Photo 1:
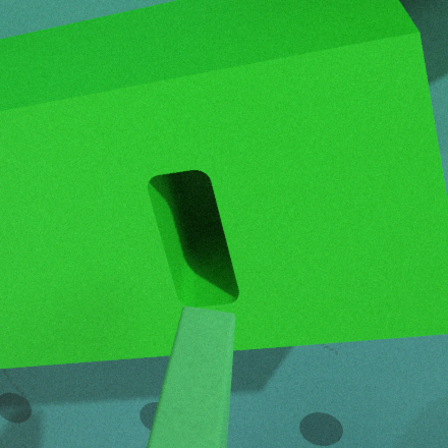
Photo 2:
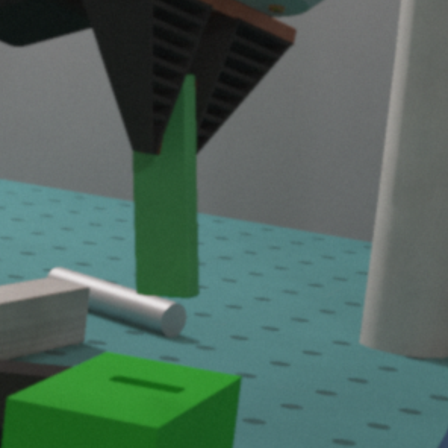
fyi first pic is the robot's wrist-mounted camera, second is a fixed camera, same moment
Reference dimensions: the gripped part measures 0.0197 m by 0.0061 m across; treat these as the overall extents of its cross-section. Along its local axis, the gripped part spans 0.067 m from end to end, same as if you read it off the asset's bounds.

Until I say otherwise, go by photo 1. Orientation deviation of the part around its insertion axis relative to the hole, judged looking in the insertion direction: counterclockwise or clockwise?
clockwise
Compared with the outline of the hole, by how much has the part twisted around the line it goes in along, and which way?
Clockwise, 15°.
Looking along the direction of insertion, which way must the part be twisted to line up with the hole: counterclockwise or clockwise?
counterclockwise
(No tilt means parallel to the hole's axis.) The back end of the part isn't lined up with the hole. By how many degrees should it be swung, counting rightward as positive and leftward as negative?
+3°
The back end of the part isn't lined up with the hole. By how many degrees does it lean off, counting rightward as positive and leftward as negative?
-3°
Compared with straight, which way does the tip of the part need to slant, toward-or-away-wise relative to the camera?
Toward the camera
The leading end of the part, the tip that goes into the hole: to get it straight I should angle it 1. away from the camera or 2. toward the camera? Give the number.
2
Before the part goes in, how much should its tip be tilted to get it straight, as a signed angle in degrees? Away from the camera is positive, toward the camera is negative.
-8°
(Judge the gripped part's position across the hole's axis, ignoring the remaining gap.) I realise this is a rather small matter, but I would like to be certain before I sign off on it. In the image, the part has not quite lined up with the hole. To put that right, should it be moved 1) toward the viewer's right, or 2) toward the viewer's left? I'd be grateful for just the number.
2
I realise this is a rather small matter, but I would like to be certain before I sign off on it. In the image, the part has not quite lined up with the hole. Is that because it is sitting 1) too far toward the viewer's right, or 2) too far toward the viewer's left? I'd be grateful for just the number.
1
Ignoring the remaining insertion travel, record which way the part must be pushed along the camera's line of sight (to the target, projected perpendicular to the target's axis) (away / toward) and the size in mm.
Toward, 1.2 mm
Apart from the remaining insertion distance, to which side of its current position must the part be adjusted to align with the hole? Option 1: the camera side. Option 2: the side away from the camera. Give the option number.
1
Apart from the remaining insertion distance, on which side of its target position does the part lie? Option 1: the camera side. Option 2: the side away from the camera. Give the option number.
2
